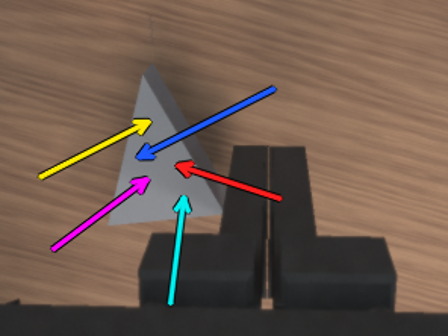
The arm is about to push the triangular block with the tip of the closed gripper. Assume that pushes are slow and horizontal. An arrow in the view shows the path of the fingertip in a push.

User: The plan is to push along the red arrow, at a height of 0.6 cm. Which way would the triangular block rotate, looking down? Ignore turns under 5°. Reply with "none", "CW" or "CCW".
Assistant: CW
